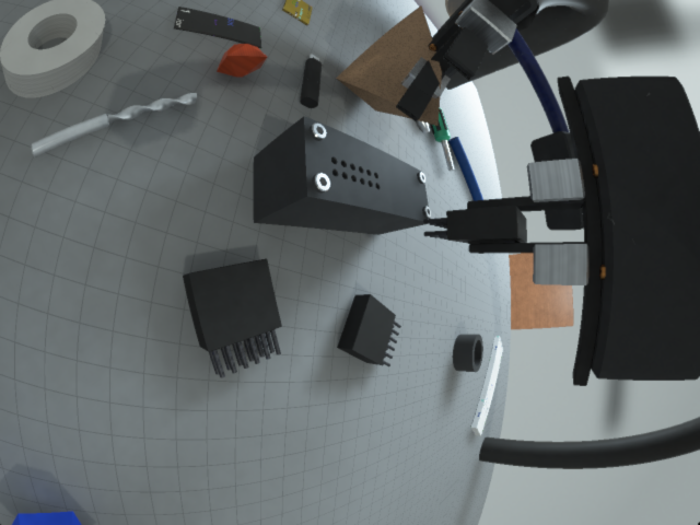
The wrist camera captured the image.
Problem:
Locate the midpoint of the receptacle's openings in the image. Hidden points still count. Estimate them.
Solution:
(357, 174)
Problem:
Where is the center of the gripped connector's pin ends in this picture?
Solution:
(437, 230)
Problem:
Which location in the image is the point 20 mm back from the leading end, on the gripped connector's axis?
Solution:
(480, 228)
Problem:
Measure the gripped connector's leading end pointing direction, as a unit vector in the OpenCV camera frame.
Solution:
[-0.73, 0.00, 0.69]
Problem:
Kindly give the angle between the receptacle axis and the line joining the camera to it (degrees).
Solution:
54
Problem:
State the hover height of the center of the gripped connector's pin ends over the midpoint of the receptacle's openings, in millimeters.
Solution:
15.7
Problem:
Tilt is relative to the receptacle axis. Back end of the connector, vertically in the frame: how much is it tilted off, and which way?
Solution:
7°, down
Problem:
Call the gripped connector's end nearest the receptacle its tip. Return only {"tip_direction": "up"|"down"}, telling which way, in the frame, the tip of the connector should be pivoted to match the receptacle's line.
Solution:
{"tip_direction": "down"}
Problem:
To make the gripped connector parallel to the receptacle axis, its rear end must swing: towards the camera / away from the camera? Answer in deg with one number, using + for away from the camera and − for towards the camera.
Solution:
2
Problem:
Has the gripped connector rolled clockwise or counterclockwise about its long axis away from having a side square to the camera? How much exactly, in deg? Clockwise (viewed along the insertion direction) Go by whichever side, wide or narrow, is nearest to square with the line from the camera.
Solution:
6° clockwise
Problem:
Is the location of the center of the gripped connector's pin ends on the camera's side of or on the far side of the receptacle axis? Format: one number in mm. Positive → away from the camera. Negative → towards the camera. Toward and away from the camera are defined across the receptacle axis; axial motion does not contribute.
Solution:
24.3
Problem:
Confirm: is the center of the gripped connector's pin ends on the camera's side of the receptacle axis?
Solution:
No
